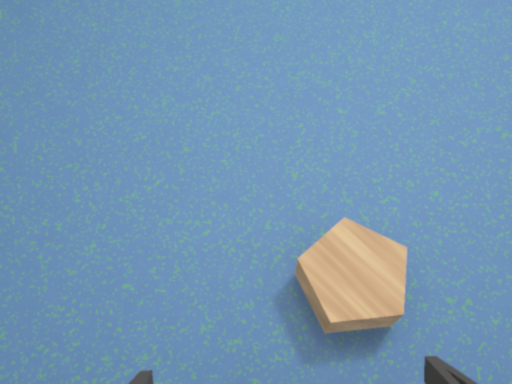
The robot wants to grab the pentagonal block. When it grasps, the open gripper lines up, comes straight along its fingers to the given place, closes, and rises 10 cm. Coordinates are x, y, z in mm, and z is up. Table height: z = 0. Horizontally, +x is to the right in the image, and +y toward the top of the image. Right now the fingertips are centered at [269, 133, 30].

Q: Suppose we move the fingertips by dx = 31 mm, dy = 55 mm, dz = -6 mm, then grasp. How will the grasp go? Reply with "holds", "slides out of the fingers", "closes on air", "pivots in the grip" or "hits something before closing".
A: closes on air
